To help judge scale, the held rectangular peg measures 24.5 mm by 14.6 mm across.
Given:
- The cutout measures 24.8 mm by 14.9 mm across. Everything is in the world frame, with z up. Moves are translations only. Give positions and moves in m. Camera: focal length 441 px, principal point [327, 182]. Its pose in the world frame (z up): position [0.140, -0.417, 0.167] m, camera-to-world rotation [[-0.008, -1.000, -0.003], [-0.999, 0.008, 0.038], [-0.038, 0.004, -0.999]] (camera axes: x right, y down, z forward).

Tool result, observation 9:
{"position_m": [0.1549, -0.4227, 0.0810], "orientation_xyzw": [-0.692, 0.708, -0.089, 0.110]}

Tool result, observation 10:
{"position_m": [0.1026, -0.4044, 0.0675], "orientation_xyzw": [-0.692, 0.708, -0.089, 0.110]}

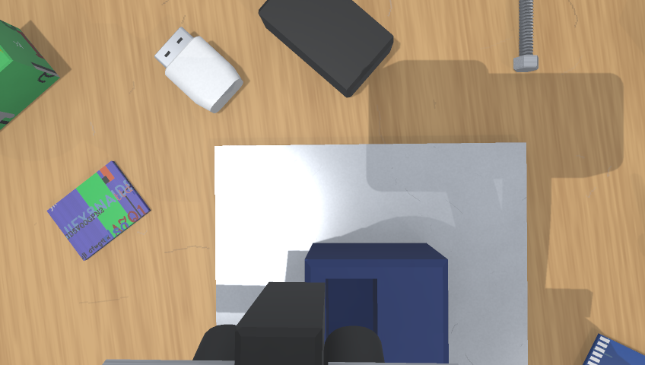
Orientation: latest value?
[-0.692, 0.708, -0.089, 0.110]

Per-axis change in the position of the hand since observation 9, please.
[-0.0523, 0.0183, -0.0135]

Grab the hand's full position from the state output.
[0.1026, -0.4044, 0.0675]

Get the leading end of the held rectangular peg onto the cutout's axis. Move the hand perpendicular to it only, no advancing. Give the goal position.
[0.1005, -0.4189, 0.0675]
